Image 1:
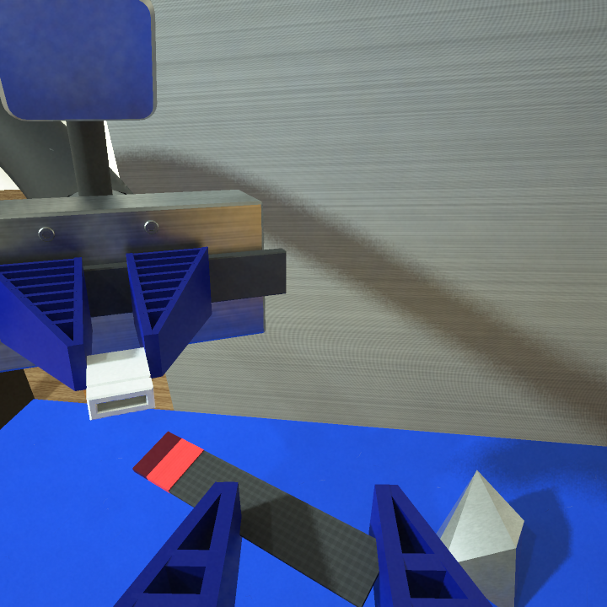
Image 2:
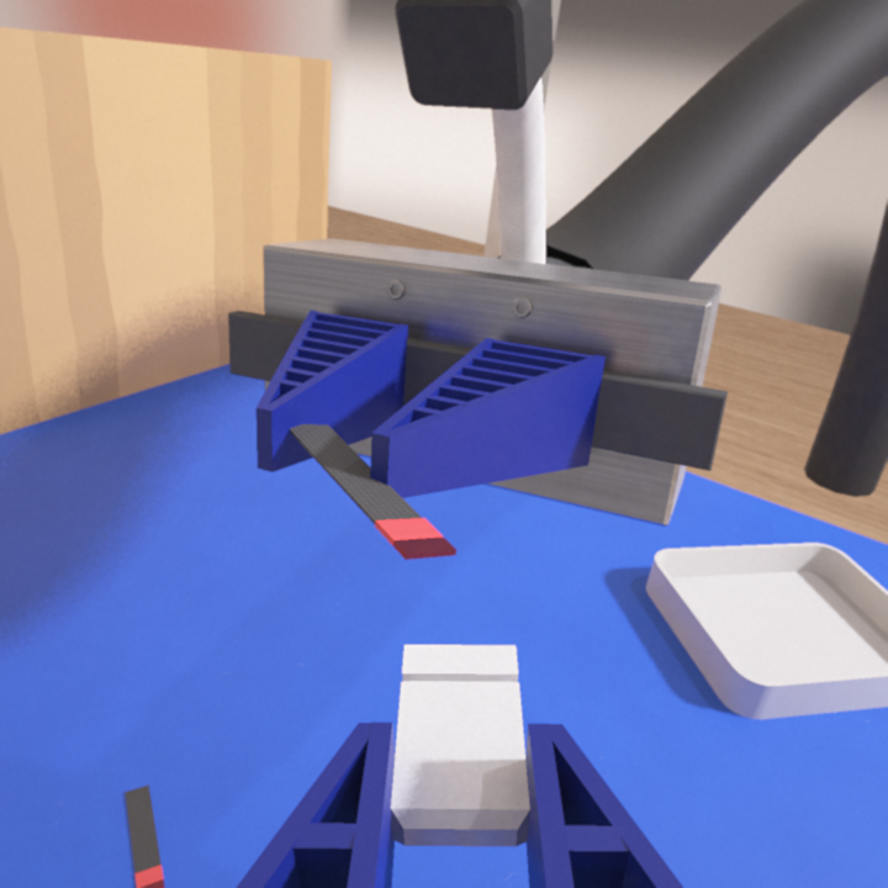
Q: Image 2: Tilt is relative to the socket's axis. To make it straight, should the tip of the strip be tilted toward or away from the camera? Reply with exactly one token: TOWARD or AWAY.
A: AWAY

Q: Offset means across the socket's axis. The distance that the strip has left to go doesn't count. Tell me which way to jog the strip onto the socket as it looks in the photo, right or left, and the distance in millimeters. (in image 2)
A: Right, 4.3 millimeters

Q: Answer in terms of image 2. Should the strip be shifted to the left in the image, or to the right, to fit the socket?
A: It should be shifted to the right.

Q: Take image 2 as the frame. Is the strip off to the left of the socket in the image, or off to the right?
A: It's off to the left.

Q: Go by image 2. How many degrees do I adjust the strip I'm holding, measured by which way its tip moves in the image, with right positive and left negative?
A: -33.3°
